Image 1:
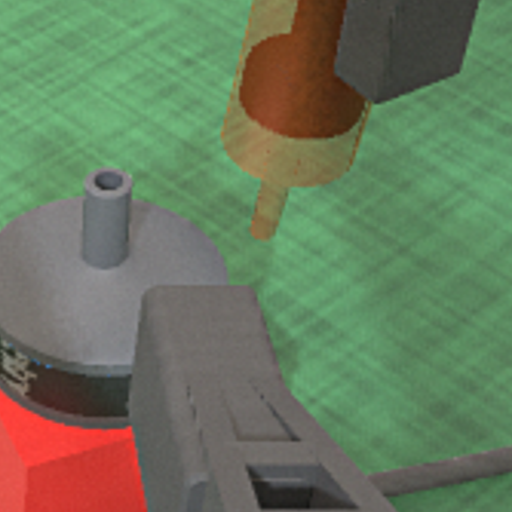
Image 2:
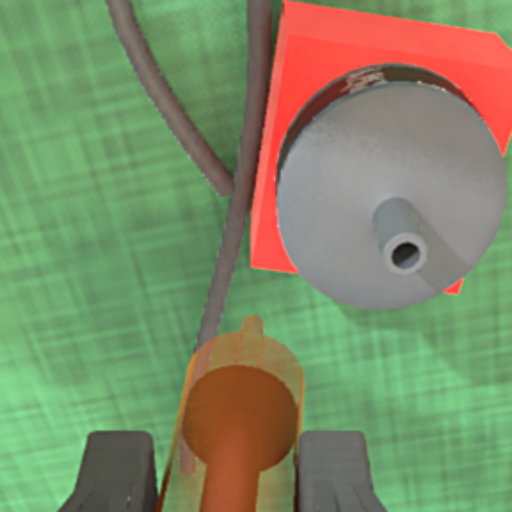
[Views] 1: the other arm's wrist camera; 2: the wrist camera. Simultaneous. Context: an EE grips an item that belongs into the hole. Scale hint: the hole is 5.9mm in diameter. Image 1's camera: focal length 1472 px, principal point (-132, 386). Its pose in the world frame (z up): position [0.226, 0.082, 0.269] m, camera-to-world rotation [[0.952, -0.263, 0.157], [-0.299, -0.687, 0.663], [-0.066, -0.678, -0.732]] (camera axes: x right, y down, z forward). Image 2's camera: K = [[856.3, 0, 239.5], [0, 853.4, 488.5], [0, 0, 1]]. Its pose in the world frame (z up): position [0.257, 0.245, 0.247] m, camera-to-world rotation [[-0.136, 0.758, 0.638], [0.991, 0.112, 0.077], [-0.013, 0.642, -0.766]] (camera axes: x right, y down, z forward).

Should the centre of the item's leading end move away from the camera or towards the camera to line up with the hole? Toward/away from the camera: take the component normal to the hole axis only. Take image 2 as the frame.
Towards

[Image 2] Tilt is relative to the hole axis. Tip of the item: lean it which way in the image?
Left

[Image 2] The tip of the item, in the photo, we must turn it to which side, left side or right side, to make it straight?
left

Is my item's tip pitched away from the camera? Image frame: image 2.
No.

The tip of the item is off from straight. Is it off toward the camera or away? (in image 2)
toward

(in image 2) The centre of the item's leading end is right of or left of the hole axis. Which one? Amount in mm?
Left, 33 mm

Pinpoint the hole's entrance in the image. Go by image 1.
(108, 181)

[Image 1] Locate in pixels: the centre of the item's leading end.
(262, 232)

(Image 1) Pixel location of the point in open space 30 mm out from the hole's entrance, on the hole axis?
(117, 51)

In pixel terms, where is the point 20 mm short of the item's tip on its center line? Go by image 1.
(286, 147)

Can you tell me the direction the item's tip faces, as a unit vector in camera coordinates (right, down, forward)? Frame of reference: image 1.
[0.00, 0.64, 0.77]

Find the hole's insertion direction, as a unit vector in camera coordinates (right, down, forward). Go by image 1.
[0.07, 0.68, 0.73]

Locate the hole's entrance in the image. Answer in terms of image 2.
(405, 255)

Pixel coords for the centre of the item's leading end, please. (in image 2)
(253, 323)

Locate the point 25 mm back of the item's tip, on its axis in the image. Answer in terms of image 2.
(243, 393)

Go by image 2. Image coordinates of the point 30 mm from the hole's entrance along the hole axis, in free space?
(428, 328)

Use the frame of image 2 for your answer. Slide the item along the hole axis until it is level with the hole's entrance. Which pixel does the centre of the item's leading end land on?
(253, 313)

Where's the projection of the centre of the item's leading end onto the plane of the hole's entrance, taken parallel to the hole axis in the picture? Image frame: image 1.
(258, 250)

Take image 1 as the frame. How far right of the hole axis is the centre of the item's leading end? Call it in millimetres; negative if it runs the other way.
+29

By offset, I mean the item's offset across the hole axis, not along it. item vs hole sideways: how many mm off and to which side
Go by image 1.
29 mm, right
